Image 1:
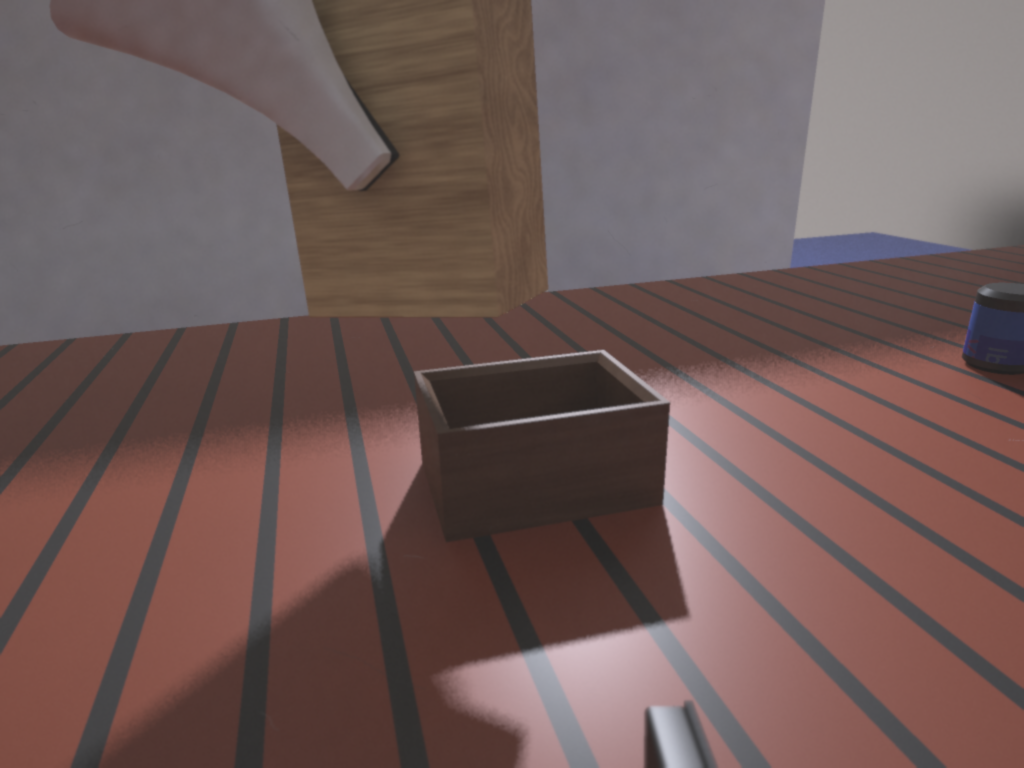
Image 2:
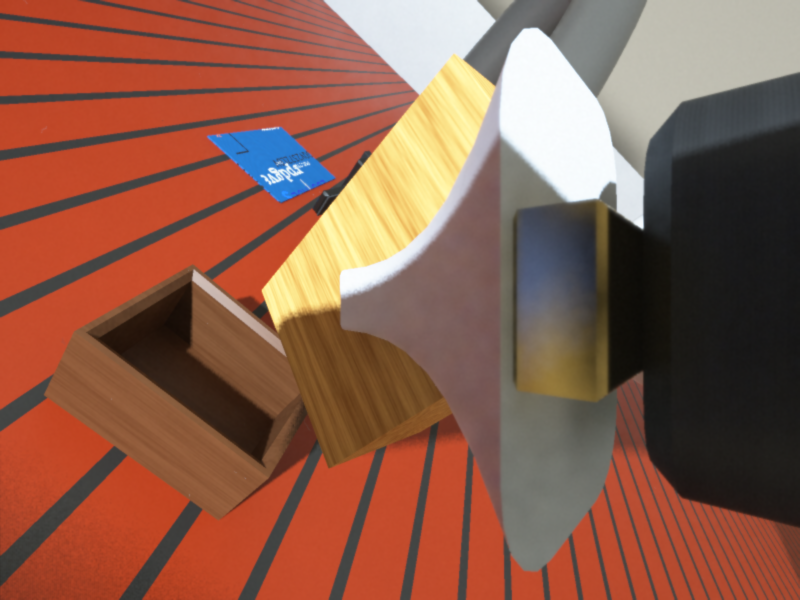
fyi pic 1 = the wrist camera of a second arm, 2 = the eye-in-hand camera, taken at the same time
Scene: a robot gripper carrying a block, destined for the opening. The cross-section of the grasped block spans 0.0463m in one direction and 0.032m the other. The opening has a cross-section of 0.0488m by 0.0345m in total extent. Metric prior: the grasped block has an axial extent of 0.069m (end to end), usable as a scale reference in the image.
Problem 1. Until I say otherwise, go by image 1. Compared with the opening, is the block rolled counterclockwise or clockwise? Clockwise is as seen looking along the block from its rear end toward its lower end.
Clockwise

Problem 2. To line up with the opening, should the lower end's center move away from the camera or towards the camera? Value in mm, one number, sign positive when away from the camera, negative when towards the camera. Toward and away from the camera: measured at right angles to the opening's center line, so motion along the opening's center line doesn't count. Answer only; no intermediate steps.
5.9

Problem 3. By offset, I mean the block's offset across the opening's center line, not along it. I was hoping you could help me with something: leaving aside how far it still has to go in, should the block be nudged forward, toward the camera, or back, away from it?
back

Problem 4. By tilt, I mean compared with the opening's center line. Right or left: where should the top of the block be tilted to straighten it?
right

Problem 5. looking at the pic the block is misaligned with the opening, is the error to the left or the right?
to the left

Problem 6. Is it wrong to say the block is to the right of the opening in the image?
Yes

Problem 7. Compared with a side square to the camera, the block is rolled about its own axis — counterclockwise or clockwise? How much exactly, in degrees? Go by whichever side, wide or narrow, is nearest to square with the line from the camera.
Clockwise, 29°

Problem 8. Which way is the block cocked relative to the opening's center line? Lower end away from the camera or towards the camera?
Towards

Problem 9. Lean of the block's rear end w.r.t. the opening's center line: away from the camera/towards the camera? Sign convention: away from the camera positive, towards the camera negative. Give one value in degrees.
5
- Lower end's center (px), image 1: (433,303)
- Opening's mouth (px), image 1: (532,385)
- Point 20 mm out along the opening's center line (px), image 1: (531,310)
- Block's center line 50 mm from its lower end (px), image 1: (406,68)
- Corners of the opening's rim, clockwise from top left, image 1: (428,374), (596,355), (649,398), (450,425)
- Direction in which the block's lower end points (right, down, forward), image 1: [0.08, 0.95, 0.30]
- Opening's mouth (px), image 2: (226,358)
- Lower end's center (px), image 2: (343,364)
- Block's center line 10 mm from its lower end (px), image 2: (365,345)
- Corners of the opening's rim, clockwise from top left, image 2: (100,333), (194,276), (317,376), (264,458)
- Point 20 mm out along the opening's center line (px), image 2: (260,315)
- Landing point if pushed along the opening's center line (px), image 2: (295,409)
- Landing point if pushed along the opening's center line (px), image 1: (440,398)
